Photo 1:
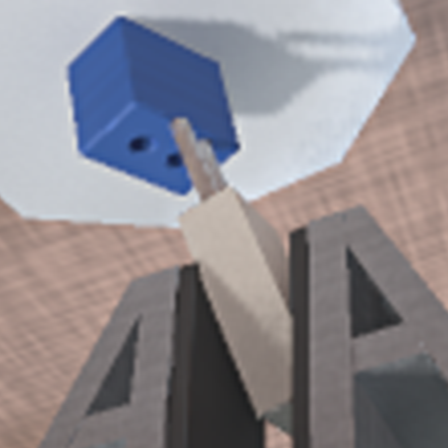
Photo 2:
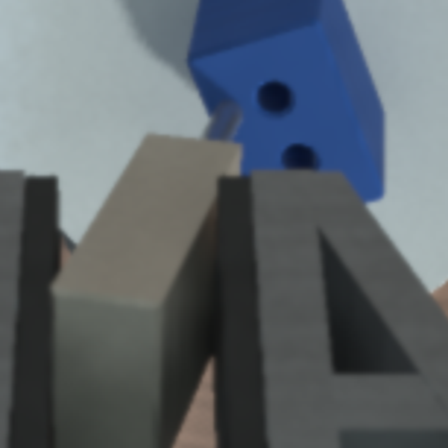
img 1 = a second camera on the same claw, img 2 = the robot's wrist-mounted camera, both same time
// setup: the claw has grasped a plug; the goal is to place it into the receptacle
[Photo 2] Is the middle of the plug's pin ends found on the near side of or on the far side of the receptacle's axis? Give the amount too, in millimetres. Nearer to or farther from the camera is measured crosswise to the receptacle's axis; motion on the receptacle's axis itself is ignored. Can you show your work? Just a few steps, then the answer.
Photo 2: tip at (227, 147), receptacle at (286, 130)
Photo 1: tip at (189, 135), receptacle at (161, 153)
Let g be the gap along the axis, d the offset away from photo 2's camera, and s the offset to the right in photo 2
s ≈ -3.8 mm
In photo 2 it looks 1.6 mm out along the axis: 0.47 g + 0.88 d + 0.03 s = 1.6
In photo 1 it looks -1.3 mm out along the axis: 0.78 g - 0.6 d + 0.18 s = -1.3
Solving: g = 0.5 mm, d = 1.7 mm
Answer: Far side, 1.7 mm
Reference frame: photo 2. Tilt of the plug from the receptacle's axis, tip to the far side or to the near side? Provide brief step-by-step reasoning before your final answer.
Tip at (227, 147)
30 mm back along its center line: (120, 356)
If it were straight, that would be at (188, 402)
The difference has a component of 33.1 px to the near side
At about 14.92 px/mm, that's 33.1 / 14.92 = 2.2 mm
Its rear end leans asin(2.2 / 30) = 4° that way, so its tip points to the far side
Answer: Far side
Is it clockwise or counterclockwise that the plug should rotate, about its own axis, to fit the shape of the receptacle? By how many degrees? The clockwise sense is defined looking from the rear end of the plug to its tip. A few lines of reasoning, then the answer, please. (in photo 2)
Across its tip, its midline runs from (214, 146) to (241, 149)
Matched to the receptacle, that would run from (215, 150) to (240, 144)
So it's rolled about 21° clockwise
Answer: Counterclockwise, 21 deg
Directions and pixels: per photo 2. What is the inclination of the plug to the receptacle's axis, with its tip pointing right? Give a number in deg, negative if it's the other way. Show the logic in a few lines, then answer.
Tip at (227, 147)
30 mm back along its center line: (120, 356)
If it were straight, that would be at (188, 402)
The difference has a component of 72.9 px left
At about 18.0 px/mm, that's 72.9 / 18.0 = 4.1 mm
Its rear end leans asin(4.1 / 30) = 8° that way, so its tip points right
Answer: +8
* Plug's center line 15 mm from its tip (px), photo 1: (240, 251)
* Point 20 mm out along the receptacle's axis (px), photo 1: (194, 315)
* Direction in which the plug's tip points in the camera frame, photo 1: [-0.36, -0.74, 0.57]
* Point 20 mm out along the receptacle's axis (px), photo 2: (270, 285)
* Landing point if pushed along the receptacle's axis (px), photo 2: (228, 144)
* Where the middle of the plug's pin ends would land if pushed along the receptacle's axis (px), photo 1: (188, 131)
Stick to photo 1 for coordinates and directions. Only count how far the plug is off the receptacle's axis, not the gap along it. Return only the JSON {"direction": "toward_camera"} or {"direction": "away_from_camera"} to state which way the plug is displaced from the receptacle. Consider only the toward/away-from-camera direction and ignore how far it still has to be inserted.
{"direction": "toward_camera"}
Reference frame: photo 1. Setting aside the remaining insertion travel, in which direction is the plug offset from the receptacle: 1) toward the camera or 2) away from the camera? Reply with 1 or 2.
1
